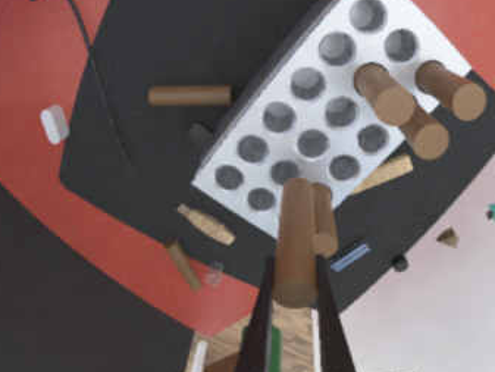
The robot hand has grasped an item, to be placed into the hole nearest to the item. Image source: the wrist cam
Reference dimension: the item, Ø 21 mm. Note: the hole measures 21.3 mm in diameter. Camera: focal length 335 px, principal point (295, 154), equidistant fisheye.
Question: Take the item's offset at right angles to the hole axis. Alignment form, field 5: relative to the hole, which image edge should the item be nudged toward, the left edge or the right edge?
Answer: Left edge
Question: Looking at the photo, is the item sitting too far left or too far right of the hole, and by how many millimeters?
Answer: Too far right, 9 mm
